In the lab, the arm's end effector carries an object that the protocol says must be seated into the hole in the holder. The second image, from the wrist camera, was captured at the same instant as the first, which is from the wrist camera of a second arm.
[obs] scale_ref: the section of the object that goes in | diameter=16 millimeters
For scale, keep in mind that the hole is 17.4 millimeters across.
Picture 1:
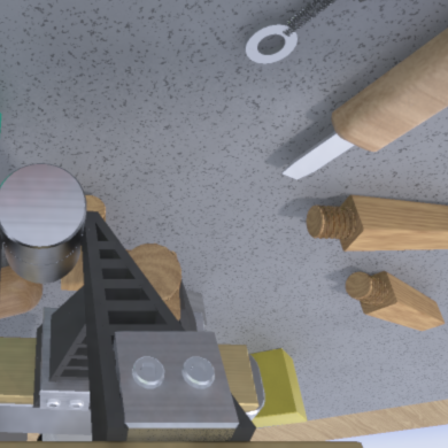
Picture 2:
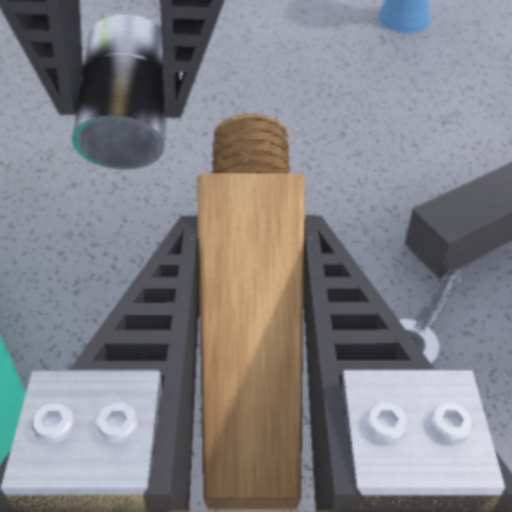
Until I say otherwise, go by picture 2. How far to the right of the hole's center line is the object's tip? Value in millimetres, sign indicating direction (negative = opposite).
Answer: 27.6
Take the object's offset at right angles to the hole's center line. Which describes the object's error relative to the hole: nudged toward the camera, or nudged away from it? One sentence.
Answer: It's nudged toward the camera.
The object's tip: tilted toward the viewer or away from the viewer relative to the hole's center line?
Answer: Toward
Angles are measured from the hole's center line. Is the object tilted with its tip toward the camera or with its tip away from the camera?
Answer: It's tilted 2.2° with its tip toward the camera.
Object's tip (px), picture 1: (152, 271)
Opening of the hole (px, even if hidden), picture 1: (42, 246)
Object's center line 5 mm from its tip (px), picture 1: (149, 275)
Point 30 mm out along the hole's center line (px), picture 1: (44, 275)
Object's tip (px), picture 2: (250, 133)
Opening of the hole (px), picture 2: (118, 144)
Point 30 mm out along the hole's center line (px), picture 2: (103, 270)
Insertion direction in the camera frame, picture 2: [0.00, -0.83, 0.56]
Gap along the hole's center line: 1.5 mm
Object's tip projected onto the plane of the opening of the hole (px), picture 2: (250, 128)
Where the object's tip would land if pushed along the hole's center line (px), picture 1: (153, 270)
